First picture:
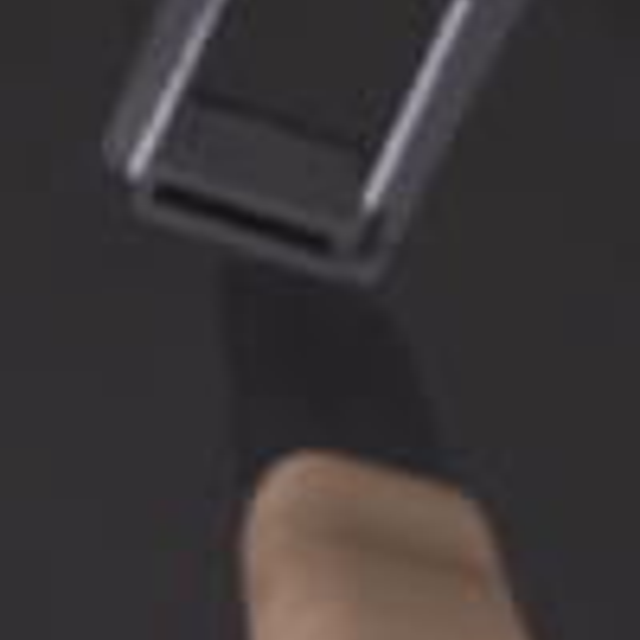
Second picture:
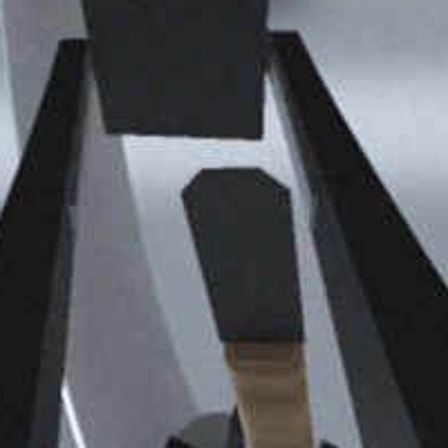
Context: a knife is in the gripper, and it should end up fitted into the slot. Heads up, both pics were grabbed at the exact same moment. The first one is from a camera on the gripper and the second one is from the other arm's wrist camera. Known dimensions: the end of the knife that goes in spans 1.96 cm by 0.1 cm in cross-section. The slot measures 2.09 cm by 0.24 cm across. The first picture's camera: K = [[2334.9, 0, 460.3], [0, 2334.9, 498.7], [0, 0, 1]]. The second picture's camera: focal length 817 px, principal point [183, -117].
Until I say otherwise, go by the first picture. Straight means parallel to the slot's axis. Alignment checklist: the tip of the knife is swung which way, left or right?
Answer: left

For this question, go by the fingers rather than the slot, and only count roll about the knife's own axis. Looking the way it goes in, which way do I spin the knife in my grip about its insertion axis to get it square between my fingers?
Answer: Counterclockwise

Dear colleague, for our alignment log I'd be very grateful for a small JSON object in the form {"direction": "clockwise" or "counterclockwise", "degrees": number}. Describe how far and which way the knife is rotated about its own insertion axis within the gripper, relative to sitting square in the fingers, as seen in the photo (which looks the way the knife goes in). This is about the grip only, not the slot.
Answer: {"direction": "clockwise", "degrees": 21}

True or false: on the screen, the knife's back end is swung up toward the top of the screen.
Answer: False

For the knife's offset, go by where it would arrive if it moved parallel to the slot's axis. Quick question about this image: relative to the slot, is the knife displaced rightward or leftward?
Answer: It's displaced rightward.

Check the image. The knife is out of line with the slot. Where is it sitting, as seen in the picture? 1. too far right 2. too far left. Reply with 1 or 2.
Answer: 1

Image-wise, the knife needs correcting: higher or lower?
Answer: Higher
